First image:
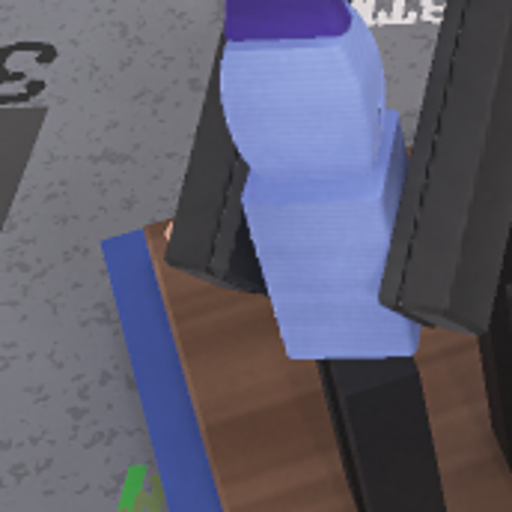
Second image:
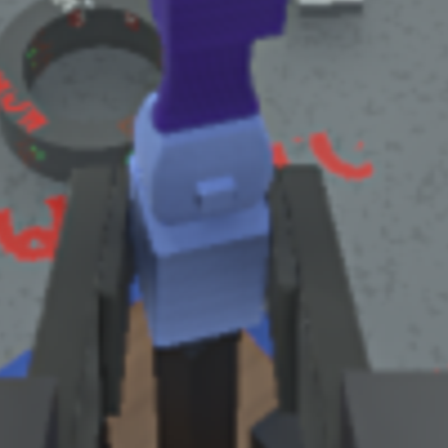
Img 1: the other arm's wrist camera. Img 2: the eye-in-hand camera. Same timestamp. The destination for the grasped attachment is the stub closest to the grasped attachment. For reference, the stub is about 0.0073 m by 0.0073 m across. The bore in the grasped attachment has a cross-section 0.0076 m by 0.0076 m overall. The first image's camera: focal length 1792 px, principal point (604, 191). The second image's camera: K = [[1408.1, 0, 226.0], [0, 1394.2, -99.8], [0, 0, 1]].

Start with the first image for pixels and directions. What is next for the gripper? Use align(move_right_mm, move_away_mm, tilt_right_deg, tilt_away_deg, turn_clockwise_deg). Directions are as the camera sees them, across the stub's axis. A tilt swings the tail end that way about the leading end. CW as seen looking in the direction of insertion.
align(0.0, 0.0, 1, -2, -24)
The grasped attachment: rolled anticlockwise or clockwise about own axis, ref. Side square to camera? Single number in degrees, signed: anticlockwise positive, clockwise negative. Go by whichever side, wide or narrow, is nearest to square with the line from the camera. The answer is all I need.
-19
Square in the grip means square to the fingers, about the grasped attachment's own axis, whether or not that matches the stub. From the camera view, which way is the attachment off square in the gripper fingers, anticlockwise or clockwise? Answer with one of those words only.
anticlockwise
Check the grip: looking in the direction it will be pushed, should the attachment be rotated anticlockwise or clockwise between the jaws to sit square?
It should be rotated clockwise between the jaws.
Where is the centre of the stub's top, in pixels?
(371, 357)
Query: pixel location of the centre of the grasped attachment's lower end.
(361, 312)
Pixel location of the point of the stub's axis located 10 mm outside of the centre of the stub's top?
(355, 283)
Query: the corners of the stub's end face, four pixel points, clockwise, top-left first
(324, 343), (397, 319), (419, 372), (344, 396)
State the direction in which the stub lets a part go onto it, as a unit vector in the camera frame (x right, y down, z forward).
[0.06, 0.73, 0.68]
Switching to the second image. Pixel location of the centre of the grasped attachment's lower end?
(195, 288)
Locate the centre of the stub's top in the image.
(195, 316)
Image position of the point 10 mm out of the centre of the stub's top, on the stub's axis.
(194, 269)
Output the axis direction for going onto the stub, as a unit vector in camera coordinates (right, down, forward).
[-0.01, 0.71, 0.70]
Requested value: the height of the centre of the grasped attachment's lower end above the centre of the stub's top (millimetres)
6.2
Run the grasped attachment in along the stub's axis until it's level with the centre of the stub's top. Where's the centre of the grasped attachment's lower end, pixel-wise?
(195, 316)
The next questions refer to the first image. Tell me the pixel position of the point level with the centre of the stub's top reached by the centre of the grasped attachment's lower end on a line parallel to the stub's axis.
(371, 357)
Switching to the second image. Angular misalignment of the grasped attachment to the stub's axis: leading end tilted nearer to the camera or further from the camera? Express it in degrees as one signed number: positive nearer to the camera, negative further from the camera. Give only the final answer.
-1
